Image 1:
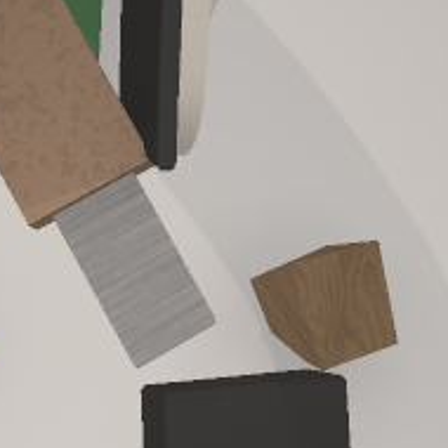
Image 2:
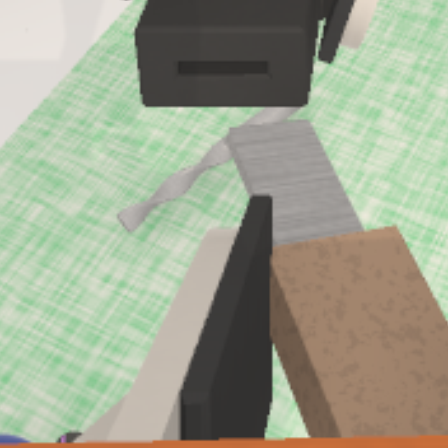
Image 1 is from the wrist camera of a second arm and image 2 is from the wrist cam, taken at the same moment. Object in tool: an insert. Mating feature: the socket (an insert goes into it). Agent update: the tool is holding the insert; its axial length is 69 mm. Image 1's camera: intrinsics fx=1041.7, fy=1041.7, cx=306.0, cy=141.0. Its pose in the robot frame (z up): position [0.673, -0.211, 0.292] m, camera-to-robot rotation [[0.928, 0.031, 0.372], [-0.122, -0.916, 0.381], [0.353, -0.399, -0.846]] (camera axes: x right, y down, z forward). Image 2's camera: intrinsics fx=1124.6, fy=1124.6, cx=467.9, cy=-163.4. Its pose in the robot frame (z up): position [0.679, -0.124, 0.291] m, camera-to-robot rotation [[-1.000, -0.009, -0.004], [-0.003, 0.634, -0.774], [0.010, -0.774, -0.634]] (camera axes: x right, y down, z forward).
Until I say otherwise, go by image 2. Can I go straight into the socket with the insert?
Not yet. Swing the insert's back end 26.2° left and 3.6° towards the camera, pivoting on its tip. Roll it 15.2° counterclockwise, as seen from its back end. Move the insert 5 mm left and 3 mm towards the camera. Then guide it straight in.
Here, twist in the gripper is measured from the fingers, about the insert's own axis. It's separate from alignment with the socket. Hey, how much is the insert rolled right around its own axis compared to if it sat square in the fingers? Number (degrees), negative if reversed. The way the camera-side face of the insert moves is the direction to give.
+17.4
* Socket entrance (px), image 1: (242, 380)
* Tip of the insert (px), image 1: (177, 345)
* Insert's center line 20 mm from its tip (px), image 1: (73, 157)
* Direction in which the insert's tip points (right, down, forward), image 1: [0.50, 0.86, -0.10]
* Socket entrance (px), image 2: (222, 70)
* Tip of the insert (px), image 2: (267, 128)
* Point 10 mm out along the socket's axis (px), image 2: (204, 136)
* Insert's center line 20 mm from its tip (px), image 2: (343, 294)
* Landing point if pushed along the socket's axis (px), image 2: (271, 107)
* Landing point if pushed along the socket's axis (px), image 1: (179, 381)
